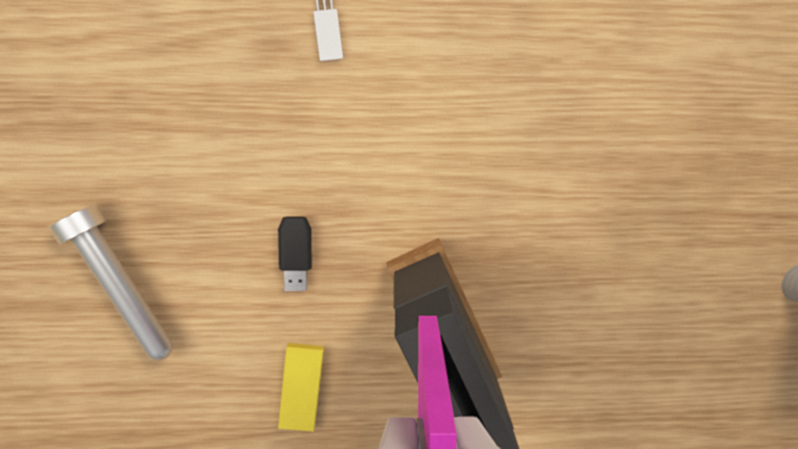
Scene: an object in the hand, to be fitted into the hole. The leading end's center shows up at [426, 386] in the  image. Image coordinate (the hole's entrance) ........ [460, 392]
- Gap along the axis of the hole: 29.6 mm

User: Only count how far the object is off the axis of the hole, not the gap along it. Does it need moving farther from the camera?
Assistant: Yes.

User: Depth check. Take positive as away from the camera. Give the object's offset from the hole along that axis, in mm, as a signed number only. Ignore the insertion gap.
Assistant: -21.5
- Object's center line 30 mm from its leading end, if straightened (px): [431, 436]
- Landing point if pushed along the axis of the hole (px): [423, 349]

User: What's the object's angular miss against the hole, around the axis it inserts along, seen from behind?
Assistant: 25 degrees clockwise
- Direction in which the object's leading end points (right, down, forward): [0.00, -0.24, 0.97]
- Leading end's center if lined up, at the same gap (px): [468, 435]
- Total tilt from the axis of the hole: 0°
